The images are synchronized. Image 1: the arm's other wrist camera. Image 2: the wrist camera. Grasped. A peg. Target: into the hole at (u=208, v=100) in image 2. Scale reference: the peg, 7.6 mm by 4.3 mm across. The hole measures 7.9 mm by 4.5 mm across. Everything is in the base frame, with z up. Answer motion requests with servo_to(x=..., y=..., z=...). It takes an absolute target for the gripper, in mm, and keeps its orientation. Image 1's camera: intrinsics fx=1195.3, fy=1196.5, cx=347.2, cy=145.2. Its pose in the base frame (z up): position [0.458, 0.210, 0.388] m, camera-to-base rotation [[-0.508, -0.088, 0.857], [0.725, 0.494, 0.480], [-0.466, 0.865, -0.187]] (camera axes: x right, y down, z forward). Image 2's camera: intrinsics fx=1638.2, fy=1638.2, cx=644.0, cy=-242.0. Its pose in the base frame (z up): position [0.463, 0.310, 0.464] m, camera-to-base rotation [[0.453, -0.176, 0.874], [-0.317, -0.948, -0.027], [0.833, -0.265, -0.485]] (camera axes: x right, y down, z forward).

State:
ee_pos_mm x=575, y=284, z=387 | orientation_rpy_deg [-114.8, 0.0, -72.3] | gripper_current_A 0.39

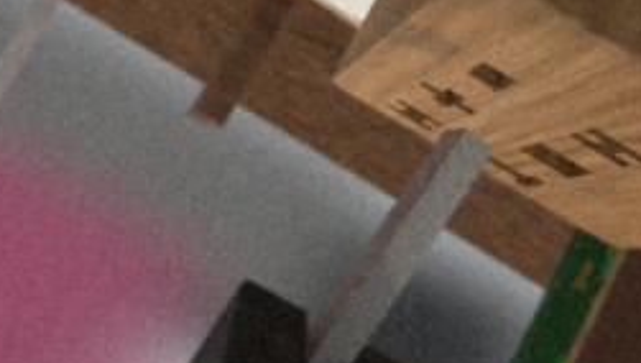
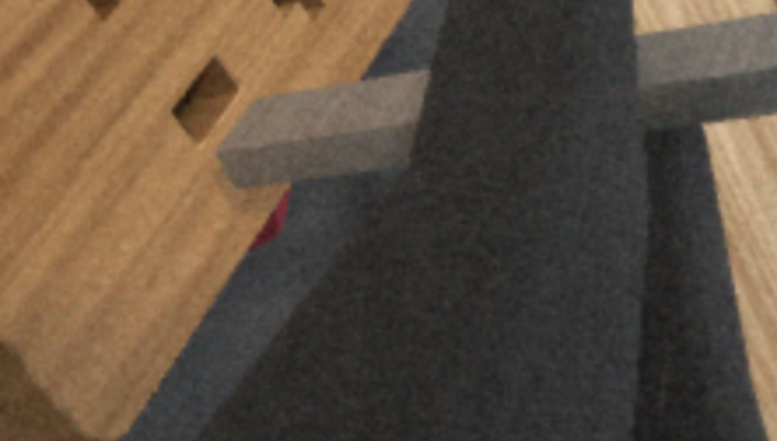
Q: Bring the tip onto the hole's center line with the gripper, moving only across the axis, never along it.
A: servo_to(x=582, y=287, z=387)
